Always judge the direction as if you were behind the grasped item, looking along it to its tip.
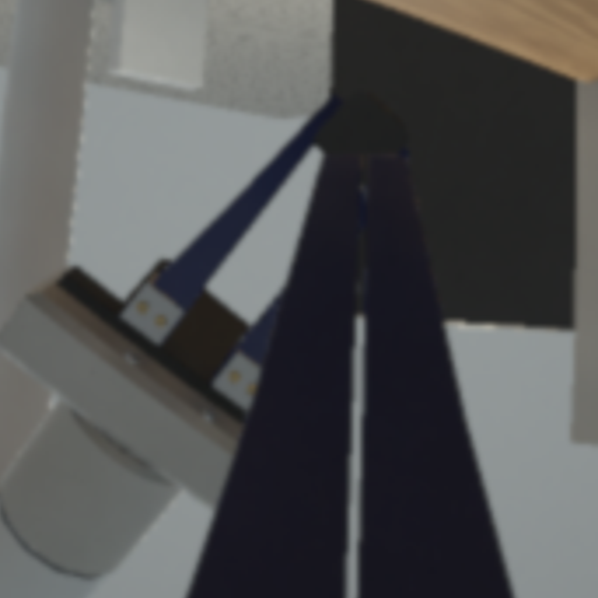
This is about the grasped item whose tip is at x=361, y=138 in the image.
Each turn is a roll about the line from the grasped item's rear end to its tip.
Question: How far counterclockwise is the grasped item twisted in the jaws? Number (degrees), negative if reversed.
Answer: 5
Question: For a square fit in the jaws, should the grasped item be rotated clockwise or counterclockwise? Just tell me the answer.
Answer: Clockwise
